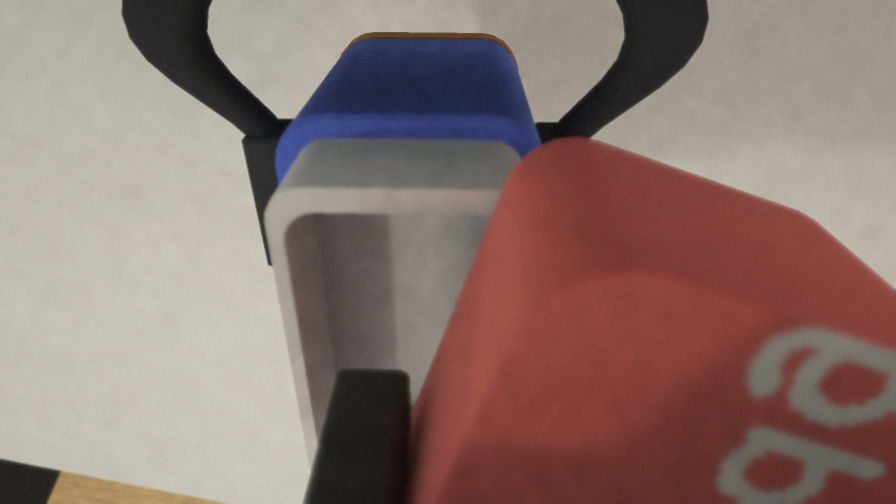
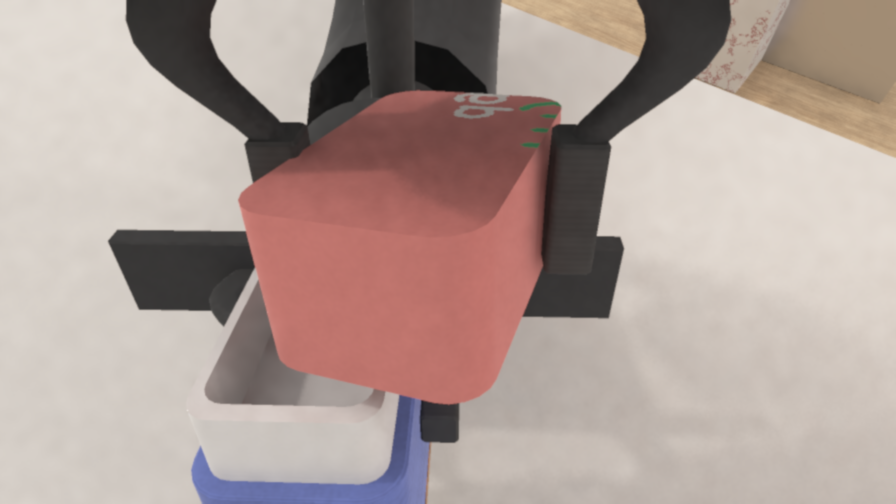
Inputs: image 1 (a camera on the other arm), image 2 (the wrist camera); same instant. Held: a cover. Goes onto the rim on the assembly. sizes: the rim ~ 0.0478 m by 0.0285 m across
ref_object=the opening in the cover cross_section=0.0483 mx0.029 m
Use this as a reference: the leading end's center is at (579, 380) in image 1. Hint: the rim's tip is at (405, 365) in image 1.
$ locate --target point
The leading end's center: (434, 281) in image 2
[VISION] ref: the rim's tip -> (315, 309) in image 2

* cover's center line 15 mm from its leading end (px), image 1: (602, 490)
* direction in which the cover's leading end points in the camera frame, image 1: [0.07, -0.47, 0.88]
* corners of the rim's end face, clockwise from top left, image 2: (273, 232), (410, 234), (380, 424), (175, 419)
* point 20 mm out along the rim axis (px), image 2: (298, 208)
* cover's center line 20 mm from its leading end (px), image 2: (426, 172)
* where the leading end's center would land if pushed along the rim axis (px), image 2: (434, 302)
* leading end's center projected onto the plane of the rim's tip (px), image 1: (573, 353)
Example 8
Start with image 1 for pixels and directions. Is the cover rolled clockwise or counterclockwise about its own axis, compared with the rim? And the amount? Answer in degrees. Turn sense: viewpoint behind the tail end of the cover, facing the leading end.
clockwise, 18°
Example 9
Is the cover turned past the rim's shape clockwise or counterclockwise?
clockwise
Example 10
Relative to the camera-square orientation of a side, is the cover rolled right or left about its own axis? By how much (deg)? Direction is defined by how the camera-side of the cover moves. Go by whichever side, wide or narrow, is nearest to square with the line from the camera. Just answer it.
right, 33°
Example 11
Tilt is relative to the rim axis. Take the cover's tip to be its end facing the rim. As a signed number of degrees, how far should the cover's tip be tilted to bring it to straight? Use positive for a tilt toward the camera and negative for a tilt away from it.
+4°
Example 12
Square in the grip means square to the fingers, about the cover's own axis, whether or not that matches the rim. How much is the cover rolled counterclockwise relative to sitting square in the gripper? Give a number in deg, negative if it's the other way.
-18
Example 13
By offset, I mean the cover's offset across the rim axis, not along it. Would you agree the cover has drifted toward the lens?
Yes
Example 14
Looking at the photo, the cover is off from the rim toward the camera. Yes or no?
Yes
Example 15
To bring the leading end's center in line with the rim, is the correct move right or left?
left
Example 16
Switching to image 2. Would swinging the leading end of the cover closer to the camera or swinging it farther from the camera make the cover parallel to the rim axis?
farther
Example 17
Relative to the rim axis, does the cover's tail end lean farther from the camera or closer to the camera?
farther
